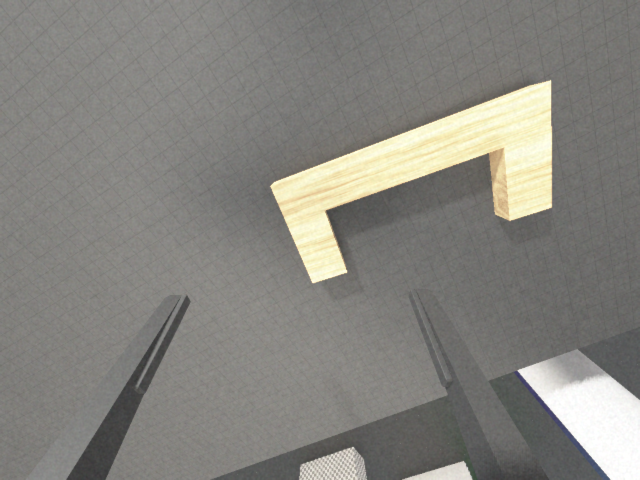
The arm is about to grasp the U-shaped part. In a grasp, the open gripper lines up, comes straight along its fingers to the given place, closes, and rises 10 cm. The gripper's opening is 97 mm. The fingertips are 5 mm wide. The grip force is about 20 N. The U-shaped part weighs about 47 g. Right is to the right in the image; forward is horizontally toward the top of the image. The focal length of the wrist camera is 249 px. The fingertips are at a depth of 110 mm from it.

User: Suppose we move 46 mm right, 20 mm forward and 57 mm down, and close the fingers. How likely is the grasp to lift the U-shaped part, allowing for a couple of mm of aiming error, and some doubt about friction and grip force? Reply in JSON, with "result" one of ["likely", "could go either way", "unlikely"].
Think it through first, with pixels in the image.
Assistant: Open fingertips: [300, 215] and [455, 211]
Their height above the table: 7 mm
Way in: a finger hits the U-shaped part at [298, 224].
Answer: {"result": "unlikely"}

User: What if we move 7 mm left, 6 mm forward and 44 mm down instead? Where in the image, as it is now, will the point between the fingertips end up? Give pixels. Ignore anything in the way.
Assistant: [292, 243]

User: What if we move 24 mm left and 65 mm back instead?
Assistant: [259, 396]
